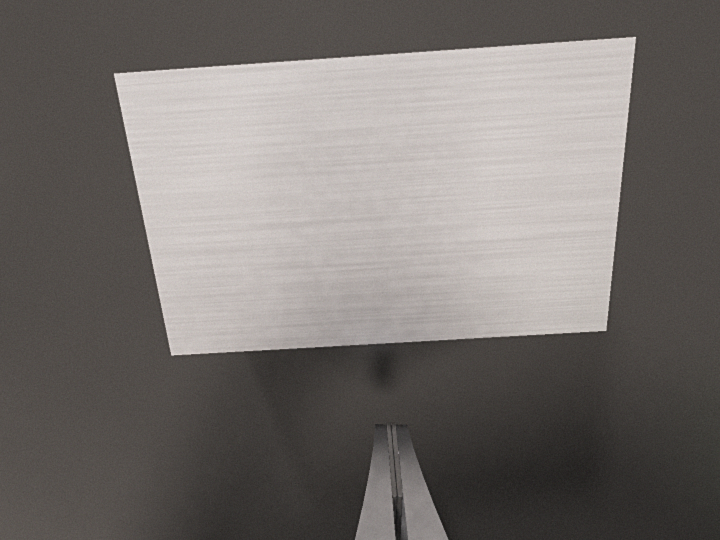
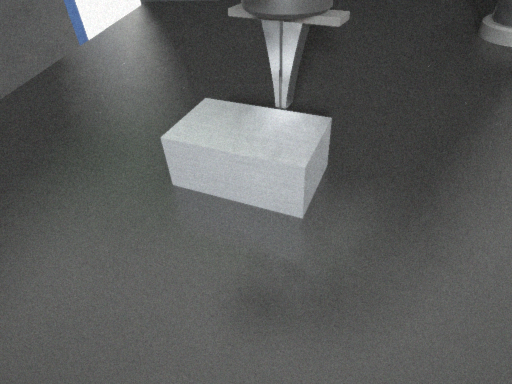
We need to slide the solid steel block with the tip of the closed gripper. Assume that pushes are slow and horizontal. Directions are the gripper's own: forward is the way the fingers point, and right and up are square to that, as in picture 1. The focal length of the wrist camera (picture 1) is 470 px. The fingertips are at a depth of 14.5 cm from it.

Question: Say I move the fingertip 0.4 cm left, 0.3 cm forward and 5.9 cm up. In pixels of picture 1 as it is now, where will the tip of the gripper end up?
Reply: (383, 259)

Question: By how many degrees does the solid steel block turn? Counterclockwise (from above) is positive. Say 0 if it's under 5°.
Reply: 0
